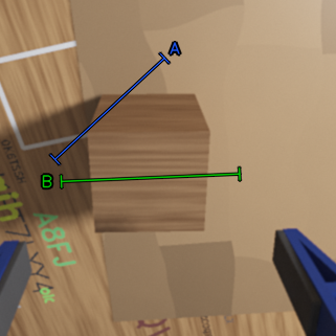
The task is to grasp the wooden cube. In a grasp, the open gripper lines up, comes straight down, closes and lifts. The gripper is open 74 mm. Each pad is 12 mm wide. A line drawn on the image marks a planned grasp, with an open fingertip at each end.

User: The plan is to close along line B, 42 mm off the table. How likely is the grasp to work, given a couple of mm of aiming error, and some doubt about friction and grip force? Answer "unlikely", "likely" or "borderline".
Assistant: likely
